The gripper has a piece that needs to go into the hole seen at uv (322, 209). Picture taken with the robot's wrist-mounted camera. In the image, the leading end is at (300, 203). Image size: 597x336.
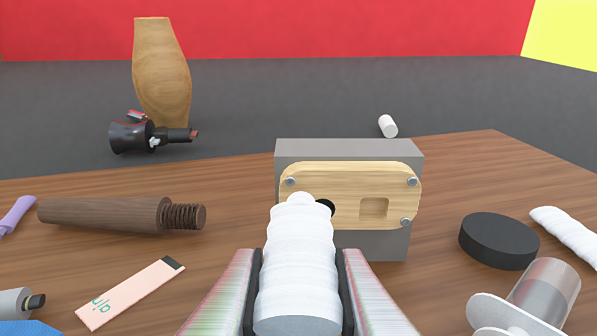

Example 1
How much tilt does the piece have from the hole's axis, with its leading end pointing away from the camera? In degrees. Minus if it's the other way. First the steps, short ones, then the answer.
Leading end at (300, 203)
50 mm back along its center line: (297, 308)
If it were straight, that would be at (302, 312)
The difference has a component of 4.4 px towards the camera
At about 2.89 px/mm, that's 4.4 / 2.89 = 1.5 mm
Its rear end leans asin(1.5 / 50) = 2° that way, so its leading end points away from the camera
So: 2
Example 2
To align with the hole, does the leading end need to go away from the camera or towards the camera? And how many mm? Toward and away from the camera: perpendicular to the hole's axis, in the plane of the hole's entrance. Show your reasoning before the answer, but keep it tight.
Leading end at (300, 203), hole at (322, 209)
Gap along the axis ≈ 25.7 mm
Pushed straight in, it lands at (300, 172)
Its miss has a component of 38.4 px towards the camera
Scale that way ≈ 1.88 px/mm
Offset = 38.4 / 1.88 = 20.4 mm
So: away, 20.4 mm
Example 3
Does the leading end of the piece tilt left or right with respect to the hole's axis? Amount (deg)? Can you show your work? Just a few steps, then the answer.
Leading end at (300, 203)
50 mm back along its center line: (297, 308)
If it were straight, that would be at (302, 312)
The difference has a component of 3.9 px left
At about 4.06 px/mm, that's 3.9 / 4.06 = 1.0 mm
Its rear end leans asin(1.0 / 50) = 1° that way, so its leading end points right
So: right, 1°
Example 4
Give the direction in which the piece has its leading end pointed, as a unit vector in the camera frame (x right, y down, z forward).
[0.02, -0.42, 0.91]
